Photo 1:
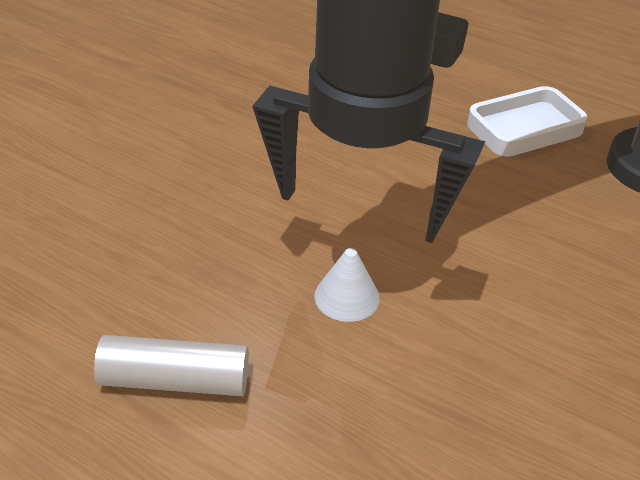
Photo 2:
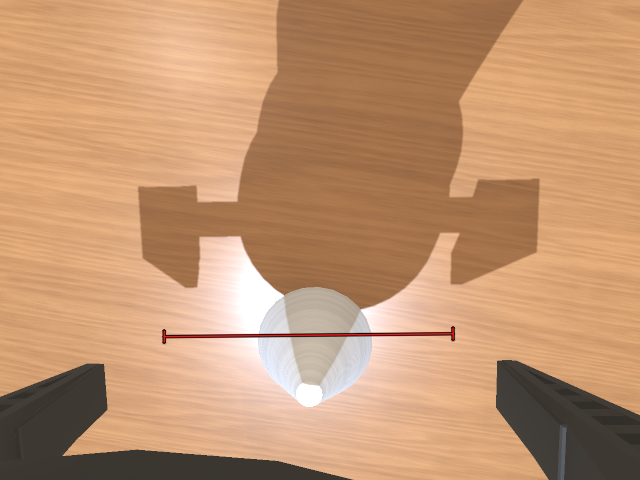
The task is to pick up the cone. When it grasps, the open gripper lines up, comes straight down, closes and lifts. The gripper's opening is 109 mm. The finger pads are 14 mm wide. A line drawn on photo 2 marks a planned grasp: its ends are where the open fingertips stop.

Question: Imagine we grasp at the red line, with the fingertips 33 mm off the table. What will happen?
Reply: It slips out as the fingers close.
